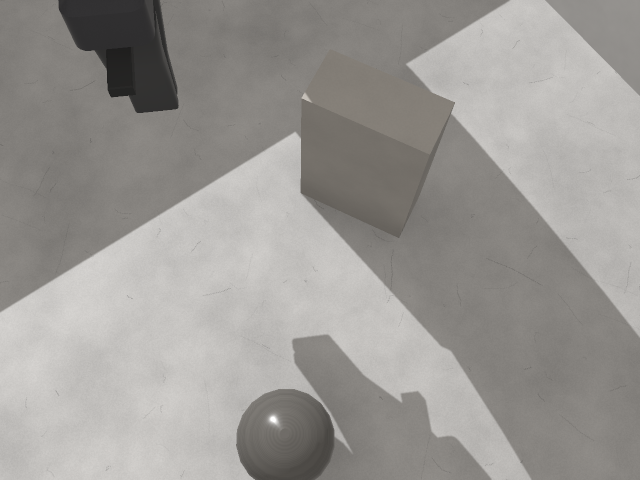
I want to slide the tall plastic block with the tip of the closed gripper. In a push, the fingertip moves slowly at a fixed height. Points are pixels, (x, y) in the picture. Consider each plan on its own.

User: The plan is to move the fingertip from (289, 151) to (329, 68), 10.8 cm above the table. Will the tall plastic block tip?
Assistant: Yes

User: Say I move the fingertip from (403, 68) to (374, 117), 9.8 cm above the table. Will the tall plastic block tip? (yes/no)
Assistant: yes
